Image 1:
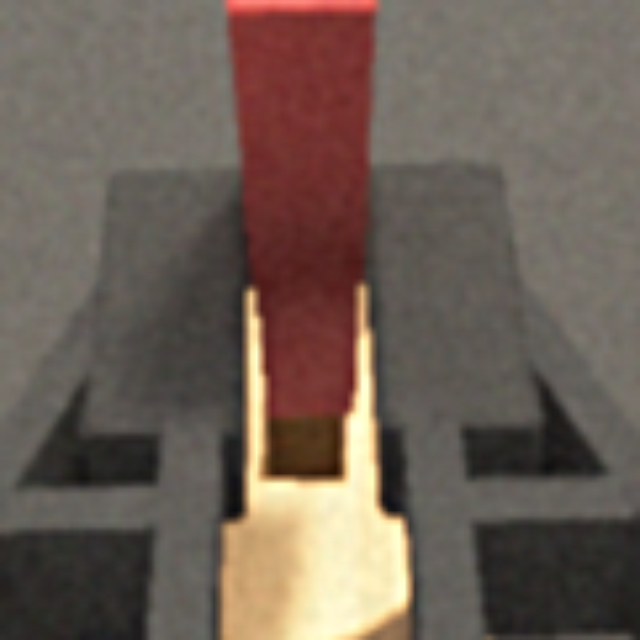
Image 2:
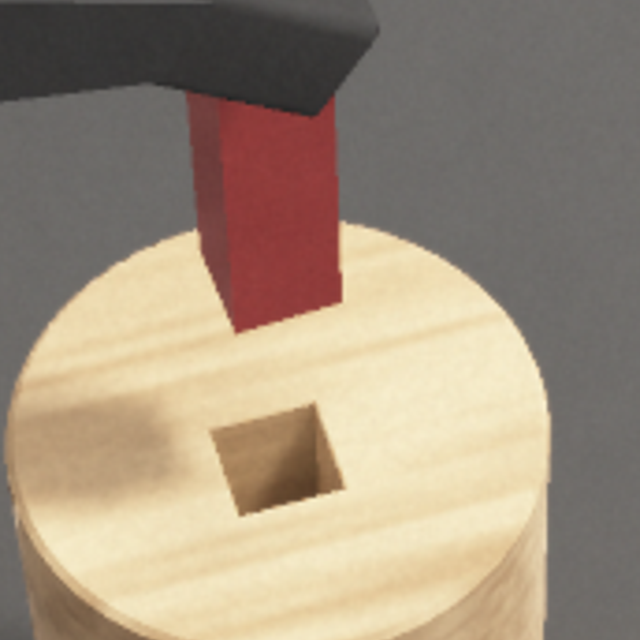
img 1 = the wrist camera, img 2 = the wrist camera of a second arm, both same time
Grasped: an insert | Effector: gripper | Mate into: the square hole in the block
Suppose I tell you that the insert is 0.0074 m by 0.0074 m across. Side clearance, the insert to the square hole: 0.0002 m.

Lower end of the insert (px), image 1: (309, 371)
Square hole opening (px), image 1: (304, 438)
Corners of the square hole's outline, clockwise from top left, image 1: (262, 394), (348, 397), (347, 483), (259, 481)
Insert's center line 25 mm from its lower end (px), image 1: (307, 273)
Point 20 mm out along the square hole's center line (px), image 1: (303, 377)
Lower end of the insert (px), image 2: (270, 279)
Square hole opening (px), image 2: (276, 458)
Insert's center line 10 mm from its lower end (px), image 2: (264, 181)
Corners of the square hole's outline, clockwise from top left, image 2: (208, 429), (313, 402), (345, 487), (238, 515)
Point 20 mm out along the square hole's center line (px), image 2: (264, 281)
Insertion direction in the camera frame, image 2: [-0.01, 0.58, 0.81]
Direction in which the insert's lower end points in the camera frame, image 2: [-0.01, 0.58, 0.81]
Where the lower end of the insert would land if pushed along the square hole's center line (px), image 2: (283, 463)
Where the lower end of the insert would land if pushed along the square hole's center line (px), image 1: (310, 435)
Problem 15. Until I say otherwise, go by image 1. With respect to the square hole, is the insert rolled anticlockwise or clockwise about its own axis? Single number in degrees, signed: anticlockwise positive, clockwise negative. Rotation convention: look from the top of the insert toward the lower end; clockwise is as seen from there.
+3
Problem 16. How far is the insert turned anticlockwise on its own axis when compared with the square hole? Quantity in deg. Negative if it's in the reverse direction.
+3
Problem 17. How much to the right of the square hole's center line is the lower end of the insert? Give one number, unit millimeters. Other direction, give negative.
+0.5
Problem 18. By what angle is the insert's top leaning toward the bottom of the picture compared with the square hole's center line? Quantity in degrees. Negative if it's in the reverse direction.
0
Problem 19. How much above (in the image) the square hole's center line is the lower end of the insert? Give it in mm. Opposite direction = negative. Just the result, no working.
+0.3
